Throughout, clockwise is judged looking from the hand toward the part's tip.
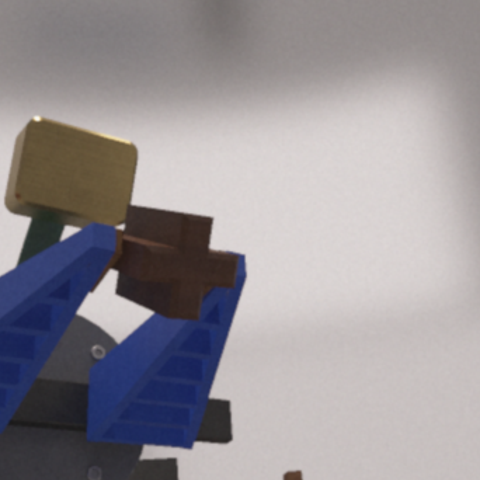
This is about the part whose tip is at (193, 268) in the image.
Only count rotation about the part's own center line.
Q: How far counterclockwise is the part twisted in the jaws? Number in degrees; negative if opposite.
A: -4.5
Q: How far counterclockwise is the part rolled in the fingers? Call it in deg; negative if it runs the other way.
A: -4.5
